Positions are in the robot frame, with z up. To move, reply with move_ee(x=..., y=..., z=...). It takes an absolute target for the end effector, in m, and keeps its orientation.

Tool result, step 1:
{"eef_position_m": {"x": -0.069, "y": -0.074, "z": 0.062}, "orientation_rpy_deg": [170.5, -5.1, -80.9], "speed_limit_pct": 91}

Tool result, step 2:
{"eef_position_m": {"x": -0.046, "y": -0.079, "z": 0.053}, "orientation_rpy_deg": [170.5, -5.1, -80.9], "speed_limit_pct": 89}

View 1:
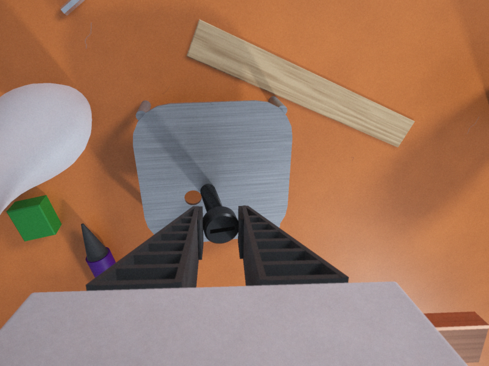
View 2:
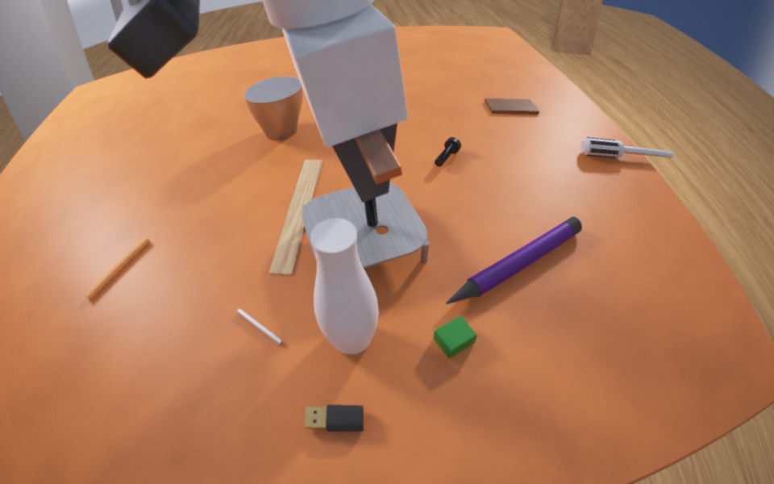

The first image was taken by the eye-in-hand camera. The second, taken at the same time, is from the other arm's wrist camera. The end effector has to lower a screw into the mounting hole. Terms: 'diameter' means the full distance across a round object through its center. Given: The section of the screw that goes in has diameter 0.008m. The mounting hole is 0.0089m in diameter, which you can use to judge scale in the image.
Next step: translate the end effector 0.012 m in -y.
move_ee(x=-0.046, y=-0.091, z=0.053)
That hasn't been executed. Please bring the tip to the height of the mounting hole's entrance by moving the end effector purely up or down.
move_ee(x=-0.046, y=-0.079, z=0.052)
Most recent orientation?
[170.5, -5.1, -80.9]
